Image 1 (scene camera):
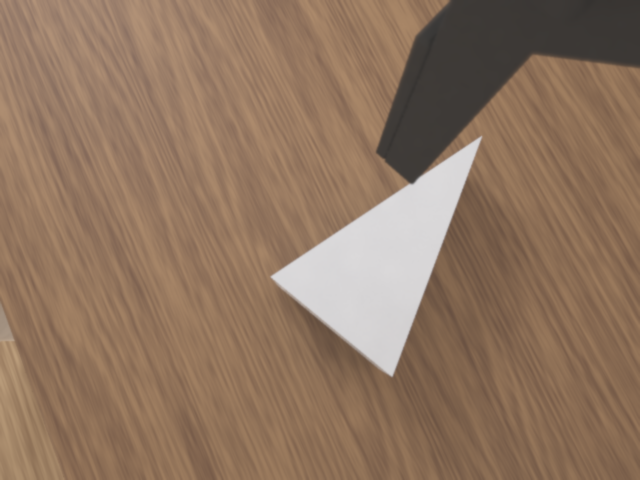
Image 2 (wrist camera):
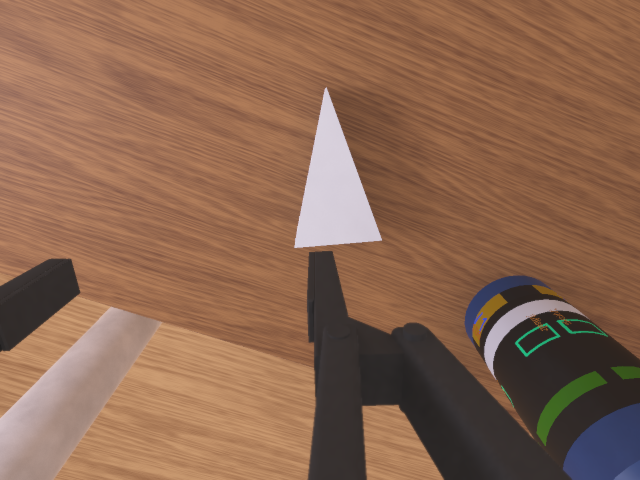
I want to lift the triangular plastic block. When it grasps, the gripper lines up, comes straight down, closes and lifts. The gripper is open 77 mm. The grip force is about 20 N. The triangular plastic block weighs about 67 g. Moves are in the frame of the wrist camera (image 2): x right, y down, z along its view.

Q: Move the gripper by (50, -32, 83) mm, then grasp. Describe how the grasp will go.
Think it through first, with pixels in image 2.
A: Open fingertips: (263, 203) and (403, 199)
Their height above the table: 40 mm
Way in: clear.
Between the pads: nothing. They close 7 mm short of it.
Answer: The fingers miss it, and close on air.

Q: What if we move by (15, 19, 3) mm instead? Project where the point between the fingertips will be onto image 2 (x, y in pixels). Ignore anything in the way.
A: (240, 327)

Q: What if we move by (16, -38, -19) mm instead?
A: (225, 144)
